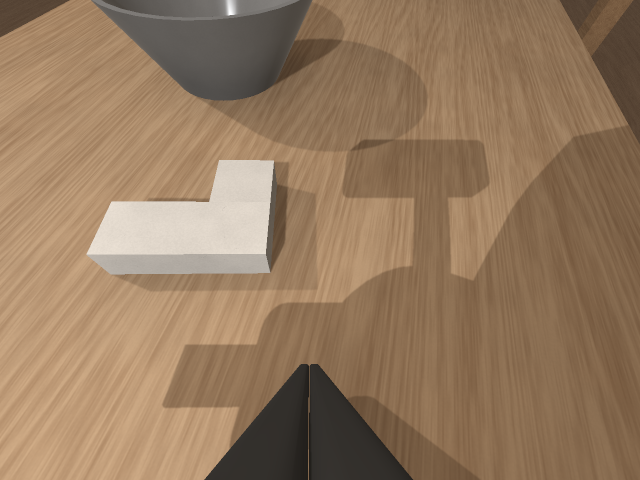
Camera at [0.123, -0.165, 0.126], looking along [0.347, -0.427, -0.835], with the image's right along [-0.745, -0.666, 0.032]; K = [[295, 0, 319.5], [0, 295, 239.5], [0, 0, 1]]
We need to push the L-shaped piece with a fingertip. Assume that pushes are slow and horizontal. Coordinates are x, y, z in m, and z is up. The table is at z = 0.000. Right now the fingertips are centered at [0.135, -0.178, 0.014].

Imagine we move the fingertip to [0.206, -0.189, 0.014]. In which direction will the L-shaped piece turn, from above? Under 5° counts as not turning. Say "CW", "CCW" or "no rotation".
no rotation
